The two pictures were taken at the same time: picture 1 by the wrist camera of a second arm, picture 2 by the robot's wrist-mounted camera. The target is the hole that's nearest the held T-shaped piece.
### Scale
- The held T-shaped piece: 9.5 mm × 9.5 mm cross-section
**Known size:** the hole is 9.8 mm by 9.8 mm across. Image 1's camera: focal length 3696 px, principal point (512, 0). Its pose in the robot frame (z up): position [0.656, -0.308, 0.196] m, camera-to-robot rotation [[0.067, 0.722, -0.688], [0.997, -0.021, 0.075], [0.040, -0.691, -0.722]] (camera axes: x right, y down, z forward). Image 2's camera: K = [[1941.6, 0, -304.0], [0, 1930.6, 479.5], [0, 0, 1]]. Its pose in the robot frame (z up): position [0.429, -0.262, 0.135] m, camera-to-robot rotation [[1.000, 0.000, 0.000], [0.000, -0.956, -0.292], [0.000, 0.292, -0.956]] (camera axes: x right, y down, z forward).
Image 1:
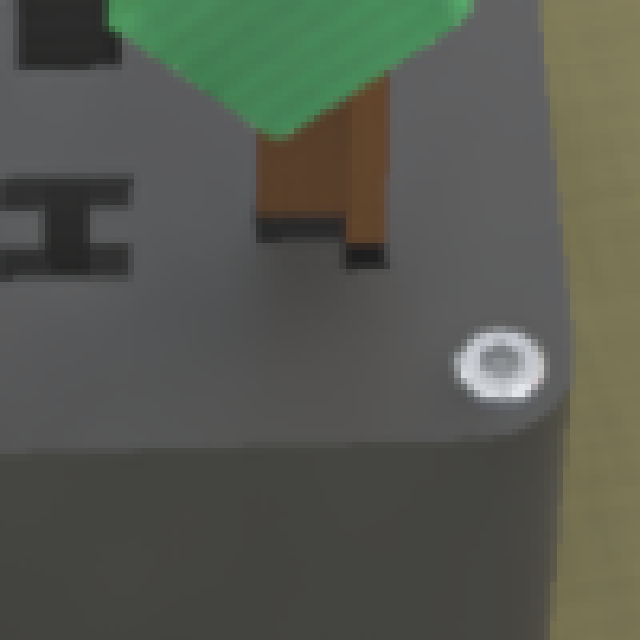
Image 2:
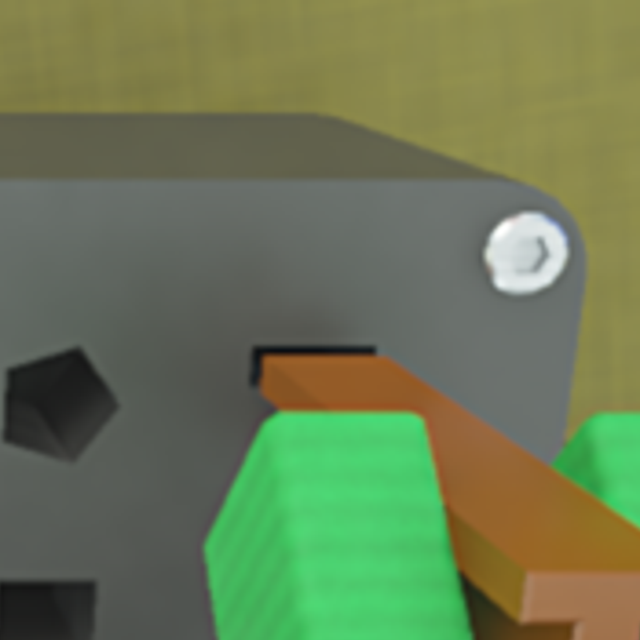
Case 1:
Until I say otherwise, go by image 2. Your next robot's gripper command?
It's lined up and straight, so guide it straight in.
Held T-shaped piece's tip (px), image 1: (320, 197)
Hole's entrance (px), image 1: (320, 220)
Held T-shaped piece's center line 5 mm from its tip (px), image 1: (320, 153)
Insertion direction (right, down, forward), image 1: [-0.04, 0.69, 0.72]
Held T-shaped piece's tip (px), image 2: (318, 414)
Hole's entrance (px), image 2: (308, 405)
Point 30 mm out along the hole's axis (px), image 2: (448, 523)
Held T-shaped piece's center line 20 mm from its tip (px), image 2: (408, 489)
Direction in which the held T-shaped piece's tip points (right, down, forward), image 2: [0.00, -0.29, 0.96]
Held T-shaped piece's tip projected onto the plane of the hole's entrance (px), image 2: (308, 405)
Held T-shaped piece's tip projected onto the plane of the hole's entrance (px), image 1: (320, 220)
